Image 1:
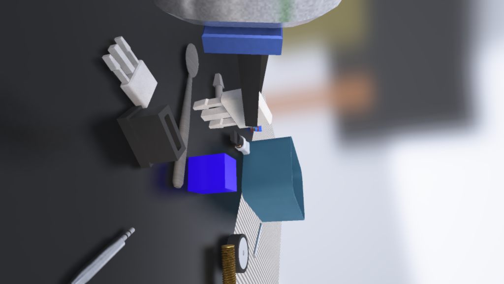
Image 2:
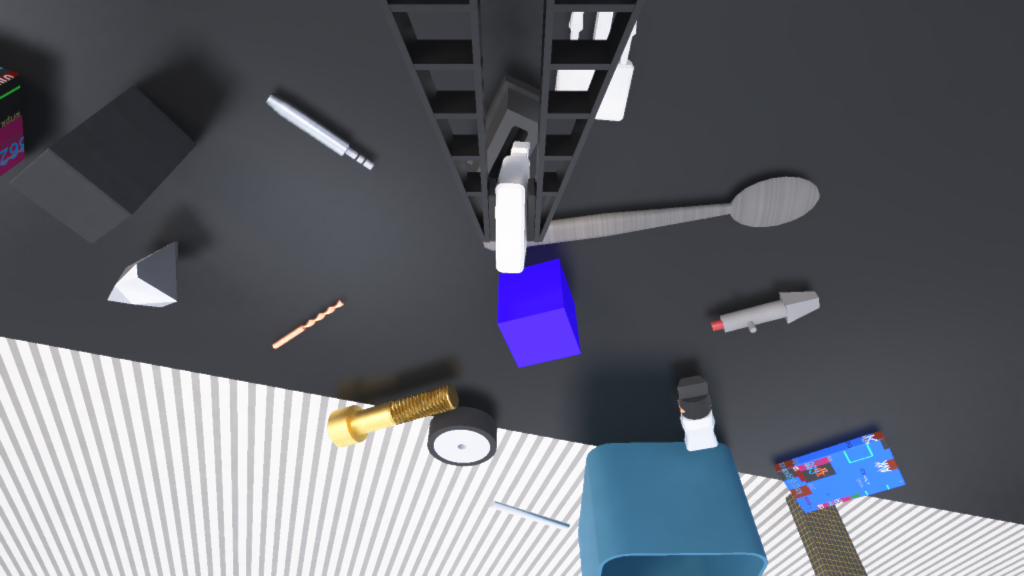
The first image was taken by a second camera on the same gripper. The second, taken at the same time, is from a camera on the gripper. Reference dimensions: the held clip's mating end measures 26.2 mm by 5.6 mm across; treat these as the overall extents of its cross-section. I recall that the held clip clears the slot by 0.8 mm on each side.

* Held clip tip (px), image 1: (202, 115)
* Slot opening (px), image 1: (173, 132)
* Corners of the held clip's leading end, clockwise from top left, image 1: (194, 101), (212, 122), (210, 128), (192, 108)
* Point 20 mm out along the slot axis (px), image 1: (198, 129)
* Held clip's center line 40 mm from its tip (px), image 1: (257, 107)
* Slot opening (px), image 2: (506, 157)
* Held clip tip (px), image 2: (521, 173)
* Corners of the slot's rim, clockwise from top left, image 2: (513, 124), (529, 132), (500, 187), (484, 181)
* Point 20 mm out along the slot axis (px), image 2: (506, 182)
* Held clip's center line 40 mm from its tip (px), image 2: (511, 224)
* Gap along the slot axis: 25 mm
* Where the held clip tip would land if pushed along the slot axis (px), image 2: (520, 141)
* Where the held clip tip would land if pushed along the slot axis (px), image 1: (170, 120)
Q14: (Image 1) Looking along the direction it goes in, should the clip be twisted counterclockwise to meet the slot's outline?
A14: No.
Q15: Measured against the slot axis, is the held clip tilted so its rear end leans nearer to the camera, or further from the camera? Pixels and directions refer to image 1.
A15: Nearer
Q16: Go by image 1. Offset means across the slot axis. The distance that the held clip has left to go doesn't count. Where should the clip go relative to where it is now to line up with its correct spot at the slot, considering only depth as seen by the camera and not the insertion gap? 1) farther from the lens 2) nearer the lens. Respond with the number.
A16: 1
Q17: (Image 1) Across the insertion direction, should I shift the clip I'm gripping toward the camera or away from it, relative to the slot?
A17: I should shift it away from the camera.
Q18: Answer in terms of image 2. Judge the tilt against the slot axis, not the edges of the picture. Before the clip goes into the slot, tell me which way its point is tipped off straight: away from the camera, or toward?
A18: Away
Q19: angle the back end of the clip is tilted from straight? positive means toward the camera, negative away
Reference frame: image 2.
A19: +6°
